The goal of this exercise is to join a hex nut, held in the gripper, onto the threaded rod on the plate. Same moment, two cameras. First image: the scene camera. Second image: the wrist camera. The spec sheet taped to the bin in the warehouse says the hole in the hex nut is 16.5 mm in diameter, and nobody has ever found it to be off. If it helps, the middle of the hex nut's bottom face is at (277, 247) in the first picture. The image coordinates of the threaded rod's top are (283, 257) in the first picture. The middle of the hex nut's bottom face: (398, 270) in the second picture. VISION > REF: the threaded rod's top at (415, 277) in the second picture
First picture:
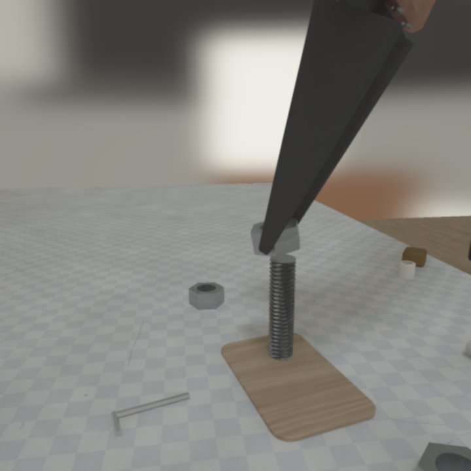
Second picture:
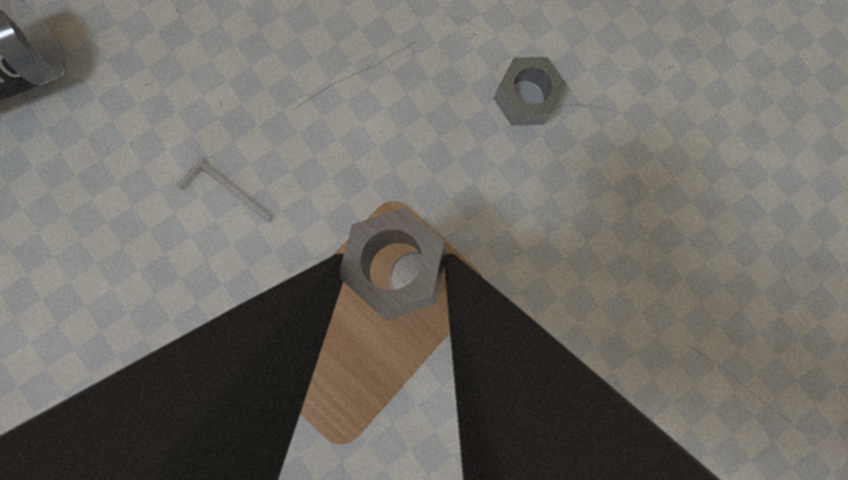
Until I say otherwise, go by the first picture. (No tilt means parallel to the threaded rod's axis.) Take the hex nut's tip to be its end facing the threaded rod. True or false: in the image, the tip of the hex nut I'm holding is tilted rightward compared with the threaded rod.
True

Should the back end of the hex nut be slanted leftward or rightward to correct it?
It should be slanted rightward.

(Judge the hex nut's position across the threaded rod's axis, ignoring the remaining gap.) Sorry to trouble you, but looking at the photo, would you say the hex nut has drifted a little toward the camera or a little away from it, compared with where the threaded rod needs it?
toward

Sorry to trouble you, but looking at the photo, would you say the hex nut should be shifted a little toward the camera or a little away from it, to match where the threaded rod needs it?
away

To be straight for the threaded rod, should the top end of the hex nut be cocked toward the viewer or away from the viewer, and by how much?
Away from the viewer, 5°

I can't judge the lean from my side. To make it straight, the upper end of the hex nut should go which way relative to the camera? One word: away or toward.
away

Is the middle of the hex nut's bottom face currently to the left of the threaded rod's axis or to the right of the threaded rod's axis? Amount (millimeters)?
3 mm left

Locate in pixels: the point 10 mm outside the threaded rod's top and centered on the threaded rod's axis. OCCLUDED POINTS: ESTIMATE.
(283, 241)

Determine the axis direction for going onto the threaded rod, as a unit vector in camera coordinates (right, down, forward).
[0.00, 0.97, 0.25]

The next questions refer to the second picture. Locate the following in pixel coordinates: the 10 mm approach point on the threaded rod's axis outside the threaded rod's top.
(416, 274)

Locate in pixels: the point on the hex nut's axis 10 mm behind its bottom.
(393, 262)

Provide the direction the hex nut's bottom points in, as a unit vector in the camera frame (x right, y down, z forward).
[0.09, 0.28, 0.96]

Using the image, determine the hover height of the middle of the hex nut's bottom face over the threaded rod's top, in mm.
7

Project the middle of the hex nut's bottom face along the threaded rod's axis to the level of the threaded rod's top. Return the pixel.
(398, 272)

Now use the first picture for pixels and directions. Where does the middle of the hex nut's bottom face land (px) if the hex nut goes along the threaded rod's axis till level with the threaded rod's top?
(277, 259)

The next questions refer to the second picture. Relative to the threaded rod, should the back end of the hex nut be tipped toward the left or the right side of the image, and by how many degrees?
Toward the right side, 8 degrees

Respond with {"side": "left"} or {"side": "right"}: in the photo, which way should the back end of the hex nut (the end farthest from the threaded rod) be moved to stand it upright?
{"side": "right"}
